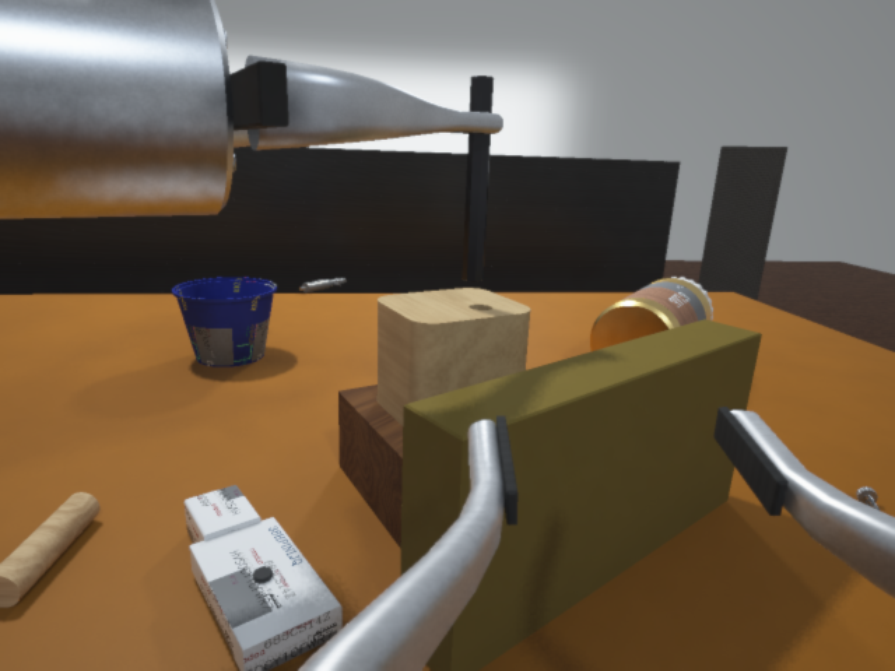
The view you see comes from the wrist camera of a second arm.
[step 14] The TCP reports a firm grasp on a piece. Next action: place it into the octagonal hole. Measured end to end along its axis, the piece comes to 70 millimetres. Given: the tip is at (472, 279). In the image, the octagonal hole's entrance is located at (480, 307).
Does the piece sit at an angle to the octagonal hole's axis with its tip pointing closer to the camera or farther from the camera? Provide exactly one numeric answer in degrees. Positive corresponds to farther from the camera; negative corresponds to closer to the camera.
-0.5

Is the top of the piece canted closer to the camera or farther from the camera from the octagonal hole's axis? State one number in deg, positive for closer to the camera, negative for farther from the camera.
-0.5

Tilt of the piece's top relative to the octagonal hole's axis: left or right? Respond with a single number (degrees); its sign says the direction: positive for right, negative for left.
-0.3

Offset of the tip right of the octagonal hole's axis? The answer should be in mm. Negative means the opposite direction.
-3.6

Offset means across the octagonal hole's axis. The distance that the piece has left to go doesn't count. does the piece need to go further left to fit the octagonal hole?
no
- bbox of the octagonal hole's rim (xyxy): [468, 304, 492, 310]
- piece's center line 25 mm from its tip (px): (476, 212)
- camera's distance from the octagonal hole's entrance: 22.6 cm
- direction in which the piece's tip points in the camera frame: [-0.03, 0.96, 0.29]
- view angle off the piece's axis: 78.5 degrees
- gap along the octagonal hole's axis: 10.4 mm
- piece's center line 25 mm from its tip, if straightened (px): (476, 212)
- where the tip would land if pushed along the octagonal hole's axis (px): (471, 306)
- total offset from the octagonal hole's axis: 3.7 mm
